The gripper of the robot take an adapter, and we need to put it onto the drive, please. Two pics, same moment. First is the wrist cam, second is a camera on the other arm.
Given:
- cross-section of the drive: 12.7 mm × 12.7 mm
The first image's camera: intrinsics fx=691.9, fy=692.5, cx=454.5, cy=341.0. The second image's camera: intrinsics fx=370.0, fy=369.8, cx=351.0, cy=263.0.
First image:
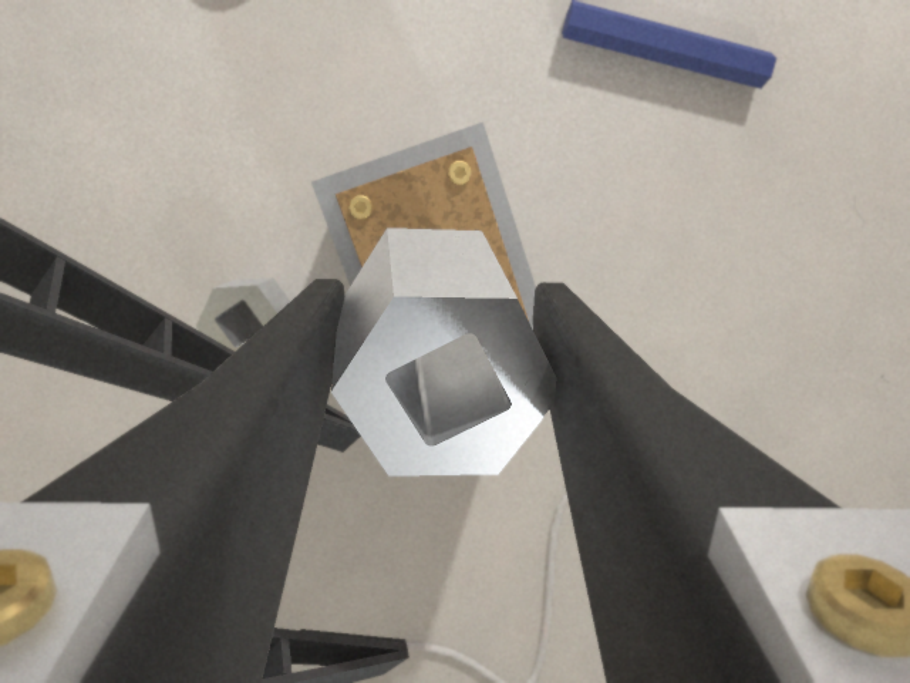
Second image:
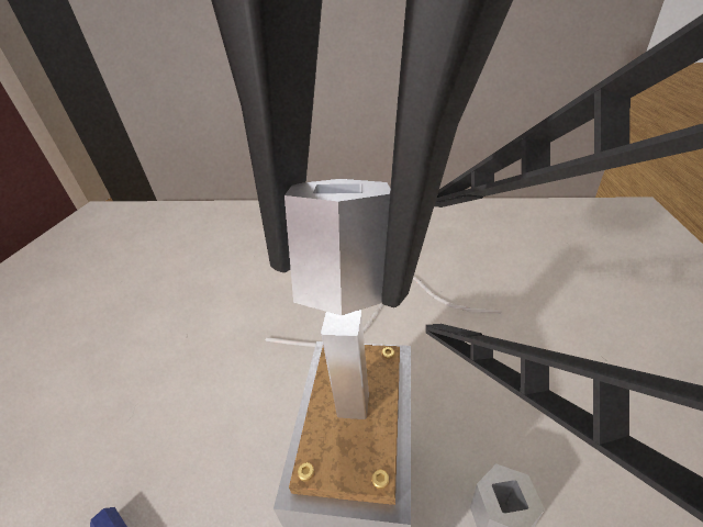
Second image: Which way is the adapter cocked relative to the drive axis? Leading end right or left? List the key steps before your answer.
Leading end at (342, 289)
20 mm back along its center line: (340, 224)
If it were straight, that would be at (334, 232)
The difference has a component of 6.8 px right
At about 3.71 px/mm, that's 6.8 / 3.71 = 1.8 mm
Its back end leans asin(1.8 / 20) = 5° that way, so its leading end points left
Answer: left
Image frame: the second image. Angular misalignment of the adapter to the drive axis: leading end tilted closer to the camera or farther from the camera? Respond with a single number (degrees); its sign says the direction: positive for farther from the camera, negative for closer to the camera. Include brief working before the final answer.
Leading end at (342, 289)
20 mm back along its center line: (340, 224)
If it were straight, that would be at (334, 232)
The difference has a component of 9.7 px farther from the camera
At about 1.95 px/mm, that's 9.7 / 1.95 = 5.0 mm
Its back end leans asin(5.0 / 20) = 14° that way, so its leading end points closer to the camera
Answer: -14
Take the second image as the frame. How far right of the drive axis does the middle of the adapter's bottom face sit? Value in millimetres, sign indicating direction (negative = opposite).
1.5
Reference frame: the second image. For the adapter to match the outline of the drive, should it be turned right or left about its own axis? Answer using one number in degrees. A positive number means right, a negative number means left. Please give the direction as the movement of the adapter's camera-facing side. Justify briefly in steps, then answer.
Across its leading end, its midline runs from (296, 290) to (387, 288)
Matched to the drive, that would run from (298, 287) to (387, 292)
So it's rolled about 9° right
Answer: -9
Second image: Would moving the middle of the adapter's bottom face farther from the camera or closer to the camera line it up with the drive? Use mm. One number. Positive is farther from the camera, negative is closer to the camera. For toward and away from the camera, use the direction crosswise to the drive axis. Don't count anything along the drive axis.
8.4
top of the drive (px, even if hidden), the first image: (456, 321)
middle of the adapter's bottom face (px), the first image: (430, 305)
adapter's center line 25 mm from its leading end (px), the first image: (445, 374)
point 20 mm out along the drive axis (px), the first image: (463, 338)
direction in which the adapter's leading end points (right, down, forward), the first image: [-0.12, -0.43, 0.90]
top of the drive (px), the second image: (341, 321)
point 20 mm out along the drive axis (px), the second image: (335, 277)
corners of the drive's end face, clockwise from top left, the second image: (327, 308), (361, 309), (357, 336), (320, 334)
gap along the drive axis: 21.7 mm
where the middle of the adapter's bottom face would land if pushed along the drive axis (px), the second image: (348, 338)
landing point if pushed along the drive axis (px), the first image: (427, 291)
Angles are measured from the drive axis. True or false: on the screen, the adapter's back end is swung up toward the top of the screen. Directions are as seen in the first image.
False
